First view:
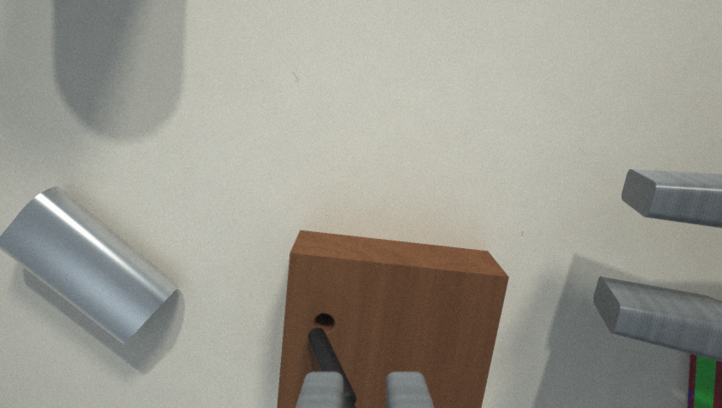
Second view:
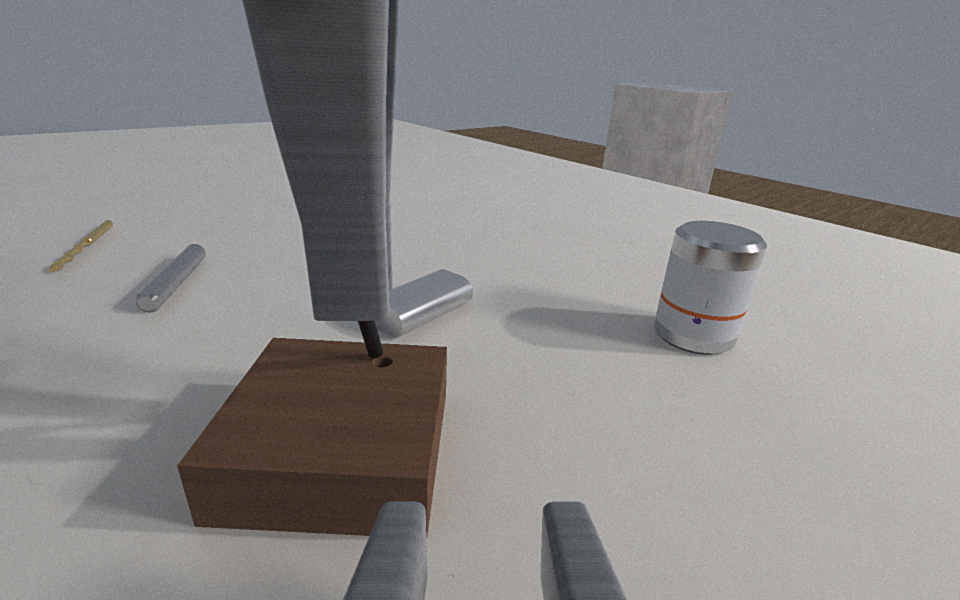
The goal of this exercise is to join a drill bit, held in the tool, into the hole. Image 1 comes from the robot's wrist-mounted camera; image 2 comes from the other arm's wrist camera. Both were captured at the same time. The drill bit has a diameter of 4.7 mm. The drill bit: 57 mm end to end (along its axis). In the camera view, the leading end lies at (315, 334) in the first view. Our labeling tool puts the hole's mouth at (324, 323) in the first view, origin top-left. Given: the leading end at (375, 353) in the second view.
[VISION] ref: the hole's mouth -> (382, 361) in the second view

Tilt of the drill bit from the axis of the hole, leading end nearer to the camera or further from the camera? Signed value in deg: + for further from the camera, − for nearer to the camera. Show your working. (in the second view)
If it were straight, the drill bit would be seen about 58° from end-on
It's seen about 39° from end-on
Its back end leans 58 - 39 = 19° nearer to the camera, so its leading end points further from the camera
So: 19
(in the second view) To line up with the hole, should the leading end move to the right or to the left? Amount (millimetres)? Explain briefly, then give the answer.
Leading end at (375, 353), hole at (382, 361)
Gap along the axis ≈ 1.7 mm
Pushed straight in, it lands at (376, 358)
Its miss has a component of 6.3 px to the left
Scale that way ≈ 3.3 px/mm
Offset = 6.3 / 3.3 = 1.9 mm
So: right, 1.9 mm
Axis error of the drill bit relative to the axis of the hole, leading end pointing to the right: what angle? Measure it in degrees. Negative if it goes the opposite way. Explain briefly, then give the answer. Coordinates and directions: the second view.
Leading end at (375, 353)
10 mm back along its center line: (369, 333)
If it were straight, that would be at (374, 325)
The difference has a component of 4.9 px to the left
At about 3.43 px/mm, that's 4.9 / 3.43 = 1.4 mm
Its back end leans asin(1.4 / 10) = 8° that way, so its leading end points to the right
So: 8
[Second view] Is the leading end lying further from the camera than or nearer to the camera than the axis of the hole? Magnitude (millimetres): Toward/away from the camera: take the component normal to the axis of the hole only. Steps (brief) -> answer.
The second view: leading end at (375, 353), hole at (382, 361)
The first view: leading end at (315, 334), hole at (324, 323)
Let g be the gap along the axis, d the offset away from the second view's camera, and s the offset to the right in the second view
s ≈ -1.9 mm
In the second view it looks 2.7 mm out along the axis: 0.84 g + 0.55 d = 2.7
In the first view it looks -1.7 mm across the axis (right is positive): -0.96 d - 0.26 s = -1.7
Solving: g = 1.7 mm, d = 2.3 mm
So: further, 2.3 mm
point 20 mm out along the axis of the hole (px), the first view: (317, 368)
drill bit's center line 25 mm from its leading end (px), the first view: (346, 401)
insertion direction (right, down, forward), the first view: [0.00, -0.24, 0.97]
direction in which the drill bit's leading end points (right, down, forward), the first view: [-0.35, -0.33, 0.88]
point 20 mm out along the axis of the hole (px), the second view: (380, 303)
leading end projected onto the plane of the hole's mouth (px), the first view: (316, 330)
